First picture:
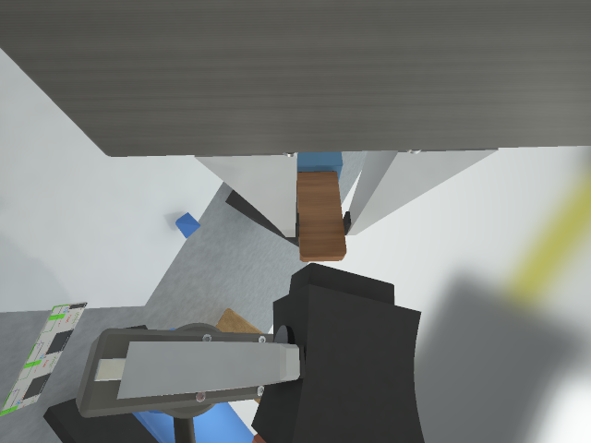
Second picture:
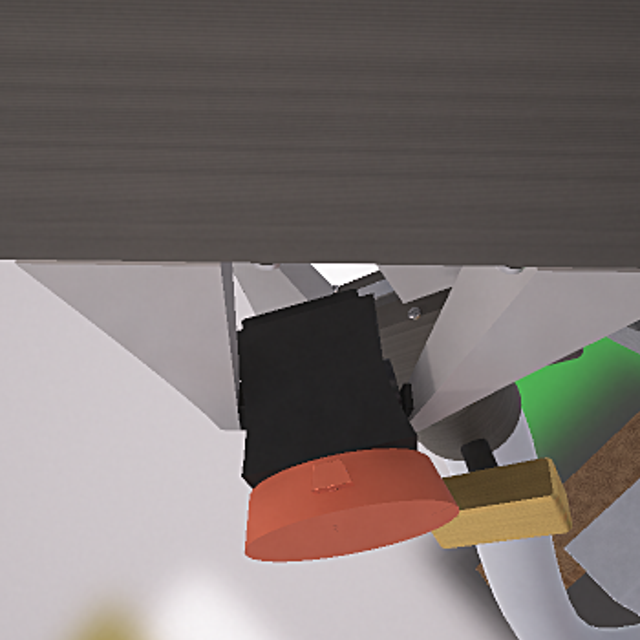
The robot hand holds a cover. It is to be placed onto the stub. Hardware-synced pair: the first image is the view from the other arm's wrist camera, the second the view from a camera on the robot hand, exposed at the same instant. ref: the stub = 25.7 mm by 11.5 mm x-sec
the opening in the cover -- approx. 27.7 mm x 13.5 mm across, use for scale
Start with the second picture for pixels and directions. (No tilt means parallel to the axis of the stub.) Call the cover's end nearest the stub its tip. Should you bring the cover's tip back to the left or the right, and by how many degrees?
The right, 8.9°
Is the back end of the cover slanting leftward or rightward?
It slants rightward.
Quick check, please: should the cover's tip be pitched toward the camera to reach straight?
Yes
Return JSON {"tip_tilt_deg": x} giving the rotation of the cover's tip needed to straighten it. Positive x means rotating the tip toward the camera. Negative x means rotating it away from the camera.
{"tip_tilt_deg": 4.5}
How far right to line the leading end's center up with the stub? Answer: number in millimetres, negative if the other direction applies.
-22
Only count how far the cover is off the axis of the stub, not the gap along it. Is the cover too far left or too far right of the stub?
right
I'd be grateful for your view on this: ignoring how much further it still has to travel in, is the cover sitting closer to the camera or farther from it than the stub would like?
farther
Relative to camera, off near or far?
Far
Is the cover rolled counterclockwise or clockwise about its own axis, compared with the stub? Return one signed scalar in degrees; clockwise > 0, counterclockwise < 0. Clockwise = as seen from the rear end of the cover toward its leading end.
20.8
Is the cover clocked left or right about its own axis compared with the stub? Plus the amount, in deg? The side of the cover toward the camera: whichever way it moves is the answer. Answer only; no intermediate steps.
20.8 deg right
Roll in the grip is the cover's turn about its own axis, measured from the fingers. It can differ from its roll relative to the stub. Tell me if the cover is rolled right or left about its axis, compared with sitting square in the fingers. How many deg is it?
15.7 deg left
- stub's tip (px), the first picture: (322, 259)
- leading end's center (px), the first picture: (341, 279)
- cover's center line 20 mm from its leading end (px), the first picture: (337, 333)
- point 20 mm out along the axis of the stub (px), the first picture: (325, 295)
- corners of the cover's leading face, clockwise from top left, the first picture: (290, 275), (311, 261), (396, 284), (364, 293)
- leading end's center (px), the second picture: (304, 324)
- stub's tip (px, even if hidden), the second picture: (230, 184)
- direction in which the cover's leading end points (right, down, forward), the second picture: [-0.14, -0.86, 0.49]
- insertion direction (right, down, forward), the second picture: [0.01, -0.90, 0.43]
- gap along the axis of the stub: 22 mm
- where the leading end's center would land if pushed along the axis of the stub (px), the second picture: (303, 267)
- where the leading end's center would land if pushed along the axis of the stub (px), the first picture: (335, 229)
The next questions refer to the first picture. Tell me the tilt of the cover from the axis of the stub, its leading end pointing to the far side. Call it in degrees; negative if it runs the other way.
3.1
